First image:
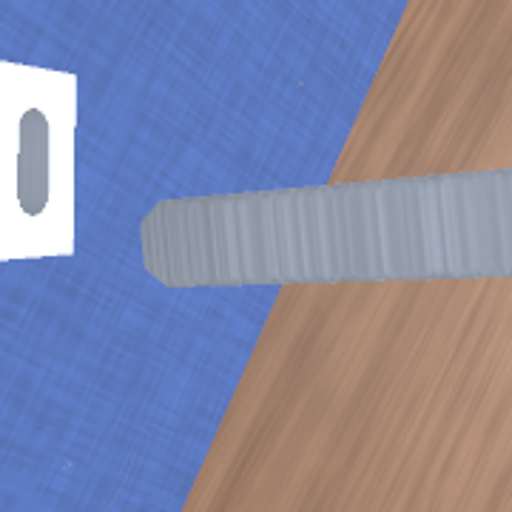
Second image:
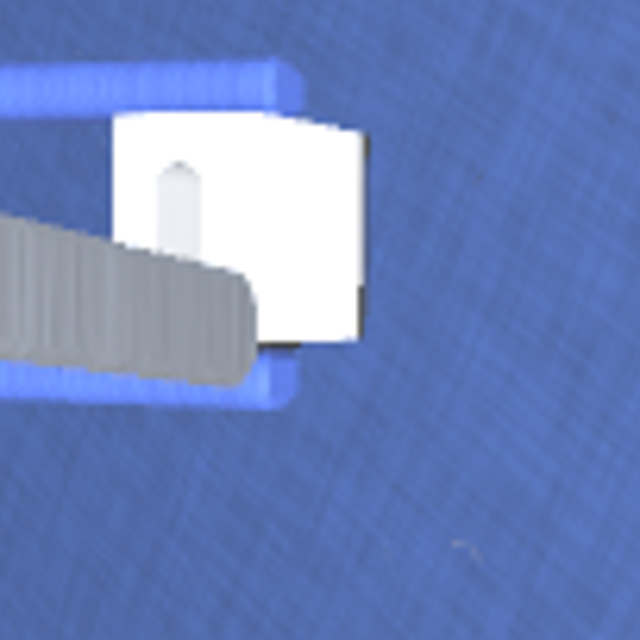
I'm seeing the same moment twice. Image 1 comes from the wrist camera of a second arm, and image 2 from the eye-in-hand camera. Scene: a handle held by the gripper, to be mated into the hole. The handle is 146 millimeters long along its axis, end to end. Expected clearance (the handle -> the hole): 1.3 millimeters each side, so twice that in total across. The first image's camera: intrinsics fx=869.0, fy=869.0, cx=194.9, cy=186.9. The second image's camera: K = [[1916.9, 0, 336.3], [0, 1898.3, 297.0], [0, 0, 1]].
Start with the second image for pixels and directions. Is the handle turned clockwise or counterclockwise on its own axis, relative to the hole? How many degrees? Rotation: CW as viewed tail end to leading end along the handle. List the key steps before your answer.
Across its leading end, its midline runs from [245, 367] to [246, 297]
Matched to the hole, that would run from [244, 367] to [248, 297]
So it's rolled about 3° counterclockwise
Answer: 3° counterclockwise
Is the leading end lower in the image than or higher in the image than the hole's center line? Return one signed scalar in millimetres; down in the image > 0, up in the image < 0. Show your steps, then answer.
Leading end at [246, 332], hole at [177, 226]
Gap along the axis ≈ 11.0 mm
Pushed straight in, it lands at [285, 331]
Its miss has a component of 101.0 px down in the image
Scale that way ≈ 7.51 px/mm
Offset = 101.0 / 7.51 = 13.4 mm
Answer: 13.4
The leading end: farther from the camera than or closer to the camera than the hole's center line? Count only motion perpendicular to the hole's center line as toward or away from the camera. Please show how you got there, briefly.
The second image: leading end at [246, 332], hole at [177, 226]
The first image: leading end at [146, 244], hole at [33, 162]
Let g be the gap along the axis, d the offset away from the second image's camera, and s the offset downward in the second image
s ≈ 13.5 mm
In the second image it looks -9.6 mm out along the axis: 0.5 g + 0.87 d - 0.05 s = -9.6
In the first image it looks 18.8 mm out along the axis: 0.74 g - 0.67 d - 0.03 s = 18.8
Solving: g = 11.0 mm, d = -16.6 mm
Answer: closer
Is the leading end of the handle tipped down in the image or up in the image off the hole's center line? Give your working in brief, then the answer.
Leading end at [246, 332]
30 mm back along its center line: [122, 309]
If it were straight, that would be at [120, 334]
The difference has a component of 25.4 px up in the image
At about 8.94 px/mm, that's 25.4 / 8.94 = 2.8 mm
Its tail end leans asin(2.8 / 30) = 5° that way, so its leading end points down in the image
Answer: down
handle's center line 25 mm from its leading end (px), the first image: [278, 236]
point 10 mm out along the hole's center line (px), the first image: [82, 161]
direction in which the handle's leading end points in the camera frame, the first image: [-0.85, 0.08, 0.52]
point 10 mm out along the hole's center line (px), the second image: [138, 223]
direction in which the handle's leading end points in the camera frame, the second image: [0.42, 0.10, 0.90]
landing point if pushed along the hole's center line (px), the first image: [96, 242]
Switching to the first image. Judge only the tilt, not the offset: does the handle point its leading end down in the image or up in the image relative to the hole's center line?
down
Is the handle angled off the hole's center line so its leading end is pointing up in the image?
no
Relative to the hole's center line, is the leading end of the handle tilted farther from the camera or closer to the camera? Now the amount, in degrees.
0°
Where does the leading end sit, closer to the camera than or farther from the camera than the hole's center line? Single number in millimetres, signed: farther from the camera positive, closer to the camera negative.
16.8
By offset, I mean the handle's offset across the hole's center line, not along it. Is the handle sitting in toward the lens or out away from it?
out
